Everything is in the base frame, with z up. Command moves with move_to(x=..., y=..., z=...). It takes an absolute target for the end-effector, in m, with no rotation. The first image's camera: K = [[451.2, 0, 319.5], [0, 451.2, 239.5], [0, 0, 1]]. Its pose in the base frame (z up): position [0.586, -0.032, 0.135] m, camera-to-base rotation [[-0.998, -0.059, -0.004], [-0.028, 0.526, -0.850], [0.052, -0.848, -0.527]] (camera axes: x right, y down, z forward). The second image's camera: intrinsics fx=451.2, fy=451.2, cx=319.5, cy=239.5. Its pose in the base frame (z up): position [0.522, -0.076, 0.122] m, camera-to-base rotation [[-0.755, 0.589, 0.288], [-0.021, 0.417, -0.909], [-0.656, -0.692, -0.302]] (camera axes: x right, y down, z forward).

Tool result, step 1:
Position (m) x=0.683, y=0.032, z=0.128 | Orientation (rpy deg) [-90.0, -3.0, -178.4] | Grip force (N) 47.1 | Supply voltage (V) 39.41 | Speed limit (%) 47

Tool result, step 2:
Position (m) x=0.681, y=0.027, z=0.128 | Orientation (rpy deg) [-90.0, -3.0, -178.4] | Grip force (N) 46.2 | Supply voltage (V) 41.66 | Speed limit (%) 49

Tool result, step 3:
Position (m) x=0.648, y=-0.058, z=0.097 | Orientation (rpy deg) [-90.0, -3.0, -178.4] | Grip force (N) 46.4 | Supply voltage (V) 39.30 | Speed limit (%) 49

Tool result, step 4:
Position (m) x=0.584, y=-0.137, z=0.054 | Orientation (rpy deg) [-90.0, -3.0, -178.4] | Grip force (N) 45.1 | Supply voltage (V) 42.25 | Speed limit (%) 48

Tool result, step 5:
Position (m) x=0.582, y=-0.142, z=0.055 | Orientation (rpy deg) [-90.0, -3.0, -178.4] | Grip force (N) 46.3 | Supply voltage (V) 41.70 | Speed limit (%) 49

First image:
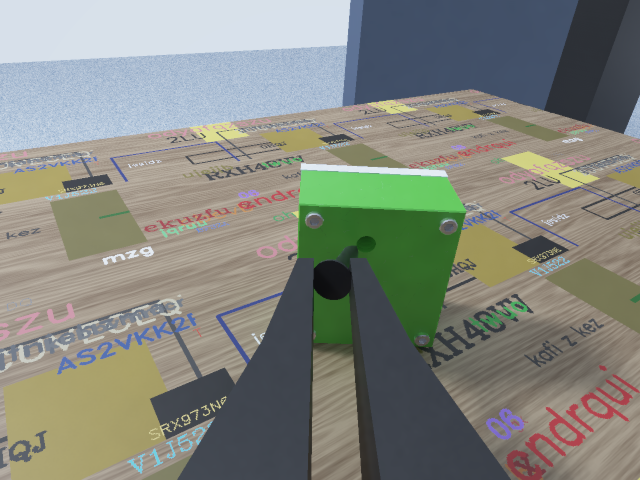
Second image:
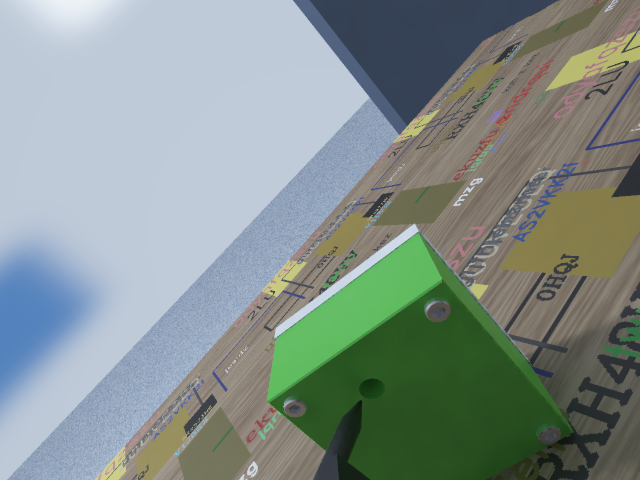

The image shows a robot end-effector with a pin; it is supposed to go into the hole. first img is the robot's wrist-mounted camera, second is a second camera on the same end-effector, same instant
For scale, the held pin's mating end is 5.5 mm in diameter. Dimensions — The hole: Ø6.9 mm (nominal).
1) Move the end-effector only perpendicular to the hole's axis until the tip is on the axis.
move_to(x=0.578, y=-0.142, z=0.055)
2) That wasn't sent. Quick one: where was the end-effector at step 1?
x=0.683, y=0.032, z=0.128
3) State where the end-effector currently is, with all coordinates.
x=0.582, y=-0.142, z=0.055
